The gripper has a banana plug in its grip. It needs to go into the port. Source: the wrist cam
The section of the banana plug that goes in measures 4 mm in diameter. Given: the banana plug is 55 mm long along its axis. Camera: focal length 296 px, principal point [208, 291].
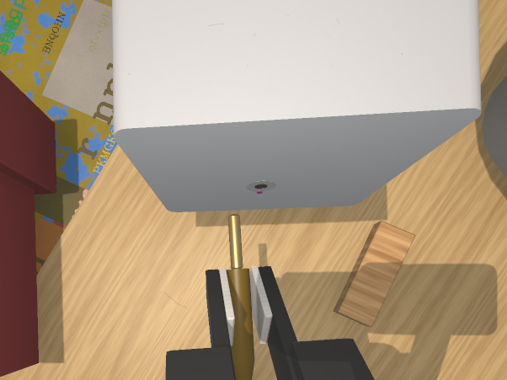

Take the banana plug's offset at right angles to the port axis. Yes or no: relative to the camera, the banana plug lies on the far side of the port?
No

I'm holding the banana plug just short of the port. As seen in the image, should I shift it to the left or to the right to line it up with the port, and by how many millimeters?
To the right, 9 mm

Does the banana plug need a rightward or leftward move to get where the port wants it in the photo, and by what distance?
Rightward, 9 mm

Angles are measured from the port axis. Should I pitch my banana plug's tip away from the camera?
Yes.

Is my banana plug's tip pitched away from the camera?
No.

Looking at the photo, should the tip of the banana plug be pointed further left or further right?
It should be pointed further right.
